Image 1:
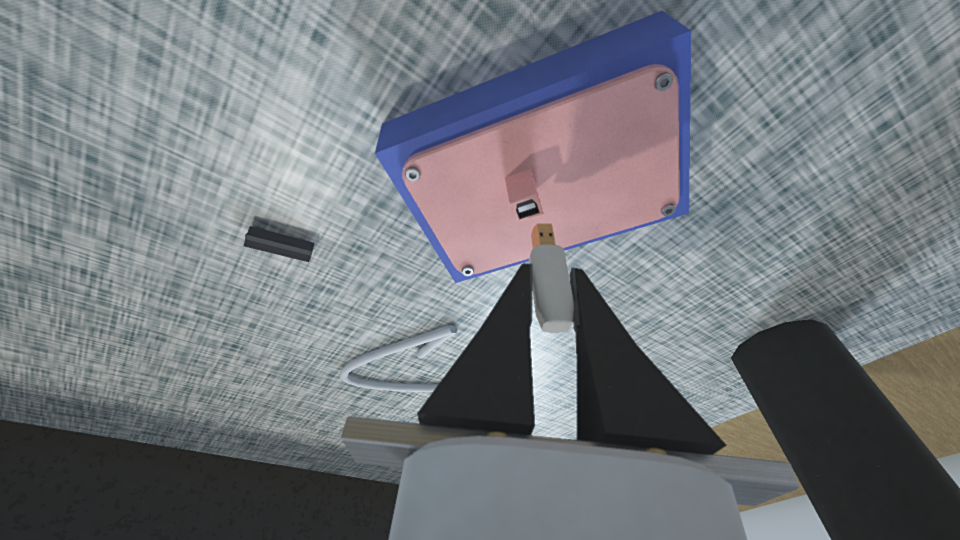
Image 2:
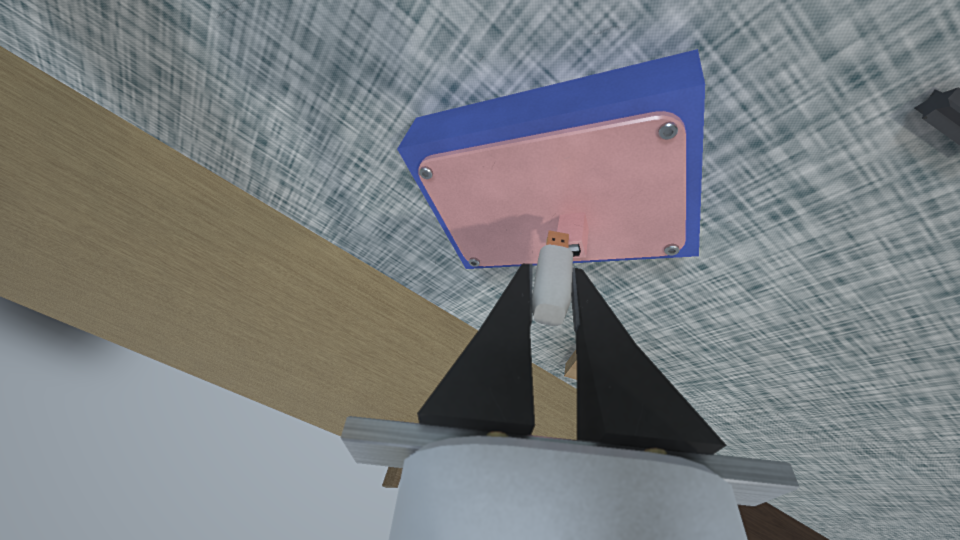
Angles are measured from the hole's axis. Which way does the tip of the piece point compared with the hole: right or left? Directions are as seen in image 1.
Right
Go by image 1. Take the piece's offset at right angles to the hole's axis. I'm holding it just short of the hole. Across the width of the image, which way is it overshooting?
To the right.
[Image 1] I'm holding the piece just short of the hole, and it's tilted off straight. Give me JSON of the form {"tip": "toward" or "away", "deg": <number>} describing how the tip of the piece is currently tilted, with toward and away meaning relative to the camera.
{"tip": "toward", "deg": 10}
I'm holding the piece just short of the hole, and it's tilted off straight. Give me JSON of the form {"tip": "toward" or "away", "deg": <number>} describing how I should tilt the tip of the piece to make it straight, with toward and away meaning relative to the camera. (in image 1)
{"tip": "away", "deg": 10}
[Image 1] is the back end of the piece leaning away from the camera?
yes
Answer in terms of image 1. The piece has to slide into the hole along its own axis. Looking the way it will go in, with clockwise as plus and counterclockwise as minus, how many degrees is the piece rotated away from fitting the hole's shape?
+23°
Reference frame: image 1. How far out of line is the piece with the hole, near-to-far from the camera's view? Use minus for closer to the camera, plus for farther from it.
+9.6 mm
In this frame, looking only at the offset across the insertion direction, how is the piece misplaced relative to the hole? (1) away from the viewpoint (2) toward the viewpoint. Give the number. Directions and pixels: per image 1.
1
